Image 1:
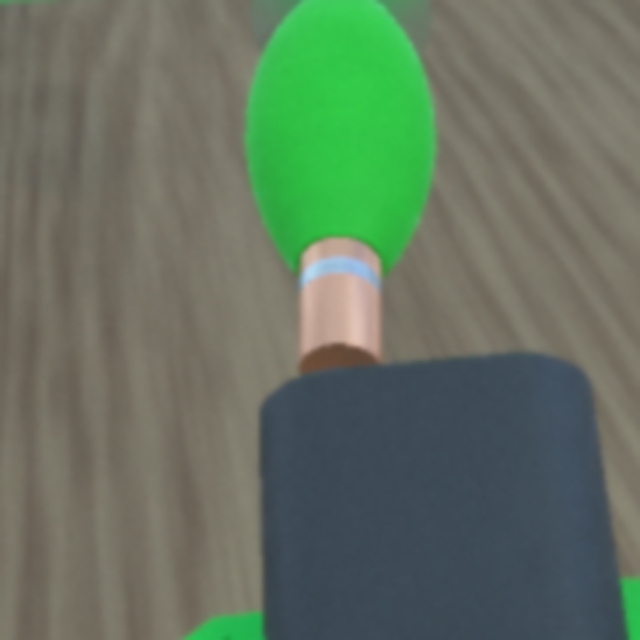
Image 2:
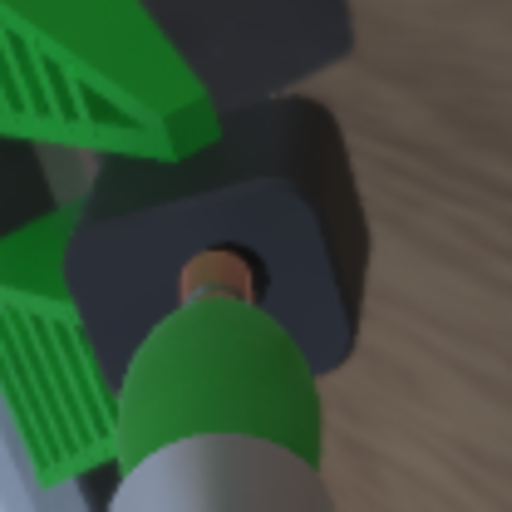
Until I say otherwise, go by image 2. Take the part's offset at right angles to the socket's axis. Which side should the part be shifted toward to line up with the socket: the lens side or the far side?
the far side
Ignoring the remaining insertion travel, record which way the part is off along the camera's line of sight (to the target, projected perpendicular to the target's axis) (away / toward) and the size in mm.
Toward, 4.6 mm
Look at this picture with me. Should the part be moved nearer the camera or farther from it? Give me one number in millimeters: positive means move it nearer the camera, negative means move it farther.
-4.6 mm
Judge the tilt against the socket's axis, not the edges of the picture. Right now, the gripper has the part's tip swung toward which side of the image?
Left
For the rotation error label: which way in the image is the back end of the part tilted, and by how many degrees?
Right, 7°
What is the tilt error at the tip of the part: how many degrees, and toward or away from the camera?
2° away from the camera
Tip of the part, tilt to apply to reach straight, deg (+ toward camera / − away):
2°
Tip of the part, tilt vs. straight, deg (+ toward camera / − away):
-2°
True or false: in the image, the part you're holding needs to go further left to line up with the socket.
False
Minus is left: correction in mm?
1.4 mm
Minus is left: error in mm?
-1.4 mm
